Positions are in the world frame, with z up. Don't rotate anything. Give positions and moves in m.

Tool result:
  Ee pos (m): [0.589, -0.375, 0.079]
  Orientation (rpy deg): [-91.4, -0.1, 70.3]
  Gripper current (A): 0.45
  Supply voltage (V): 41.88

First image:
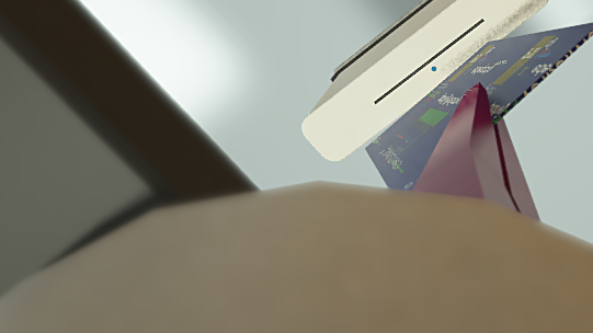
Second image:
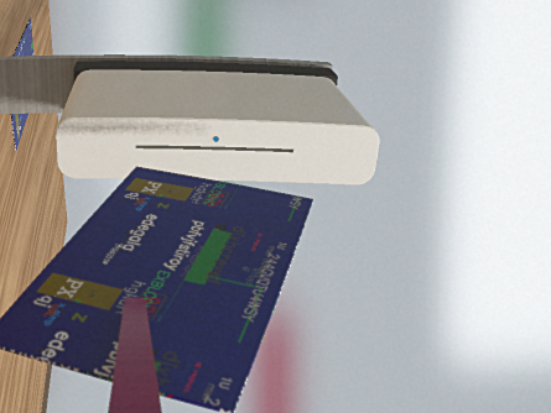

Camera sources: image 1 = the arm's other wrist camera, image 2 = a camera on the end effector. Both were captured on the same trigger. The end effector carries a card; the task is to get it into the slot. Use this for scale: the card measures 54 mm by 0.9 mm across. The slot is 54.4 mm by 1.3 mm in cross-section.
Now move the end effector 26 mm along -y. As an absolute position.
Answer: [0.589, -0.401, 0.079]
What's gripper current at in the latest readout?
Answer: 0.45 A
